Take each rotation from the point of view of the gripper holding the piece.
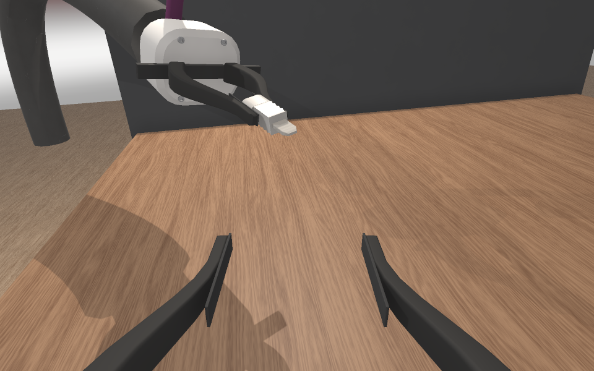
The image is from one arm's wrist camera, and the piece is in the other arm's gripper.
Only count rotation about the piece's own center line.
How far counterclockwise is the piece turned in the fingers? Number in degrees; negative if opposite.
-16
